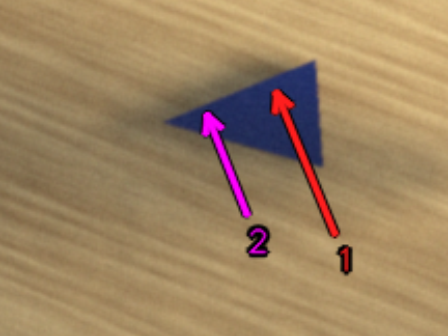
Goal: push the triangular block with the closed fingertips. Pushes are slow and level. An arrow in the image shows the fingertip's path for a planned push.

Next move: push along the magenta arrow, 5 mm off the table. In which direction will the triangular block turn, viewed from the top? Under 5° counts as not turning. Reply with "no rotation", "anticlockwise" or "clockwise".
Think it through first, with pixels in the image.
The push goes from [247, 214] to [207, 115].
In the image, it goes mostly up.
The center of mass is at [267, 117].
The push's line passes left of the center of mass.
Pushing up, left of the center of mass, turns it clockwise.
Answer: clockwise
